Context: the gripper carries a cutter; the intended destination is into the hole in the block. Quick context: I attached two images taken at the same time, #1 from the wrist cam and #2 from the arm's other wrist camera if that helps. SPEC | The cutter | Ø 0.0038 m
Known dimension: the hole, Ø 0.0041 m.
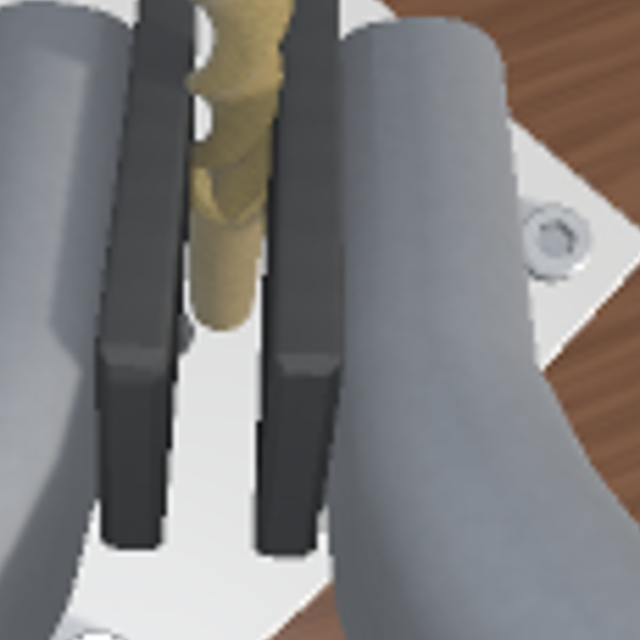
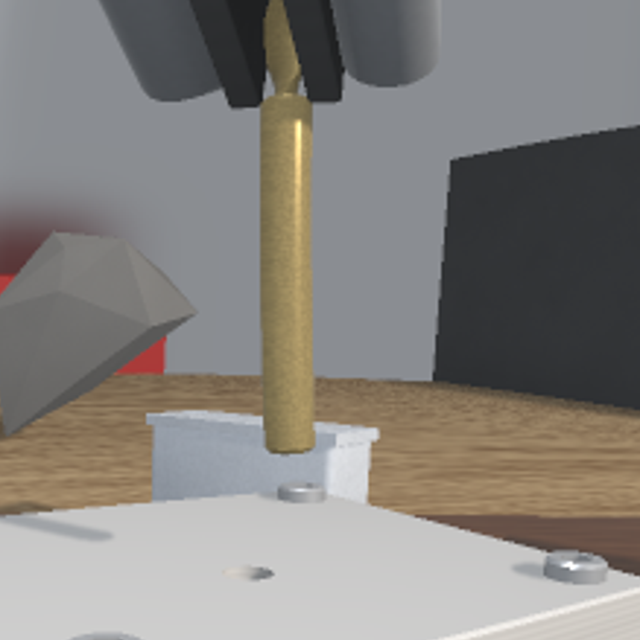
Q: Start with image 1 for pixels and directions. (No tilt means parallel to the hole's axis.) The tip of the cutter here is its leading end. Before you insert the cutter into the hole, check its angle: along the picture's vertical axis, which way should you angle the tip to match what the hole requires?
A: Down
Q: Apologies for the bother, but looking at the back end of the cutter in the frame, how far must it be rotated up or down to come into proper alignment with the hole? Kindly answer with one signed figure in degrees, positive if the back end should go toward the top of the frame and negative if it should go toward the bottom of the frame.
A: +1.7°
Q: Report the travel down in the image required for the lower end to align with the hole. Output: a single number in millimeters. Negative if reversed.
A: 0
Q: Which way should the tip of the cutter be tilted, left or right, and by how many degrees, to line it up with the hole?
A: Left, 4.7 degrees
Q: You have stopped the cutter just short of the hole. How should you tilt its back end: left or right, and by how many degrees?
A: Right, 4.7°
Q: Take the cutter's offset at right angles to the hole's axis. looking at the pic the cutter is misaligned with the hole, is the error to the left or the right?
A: to the right
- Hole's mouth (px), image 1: (162, 332)
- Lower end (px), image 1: (222, 302)
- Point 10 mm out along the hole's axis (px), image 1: (173, 295)
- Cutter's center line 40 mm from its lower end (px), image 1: (233, 87)
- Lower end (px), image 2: (290, 451)
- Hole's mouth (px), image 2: (248, 573)
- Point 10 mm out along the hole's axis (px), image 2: (252, 444)
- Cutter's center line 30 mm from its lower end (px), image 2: (287, 55)
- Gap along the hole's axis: 10 mm
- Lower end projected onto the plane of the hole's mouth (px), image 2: (285, 576)
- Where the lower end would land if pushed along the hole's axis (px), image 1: (208, 337)
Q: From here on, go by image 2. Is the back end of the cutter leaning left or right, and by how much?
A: Left, 4.9°
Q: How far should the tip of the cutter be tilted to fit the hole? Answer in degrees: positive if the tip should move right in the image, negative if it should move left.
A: -4.9°
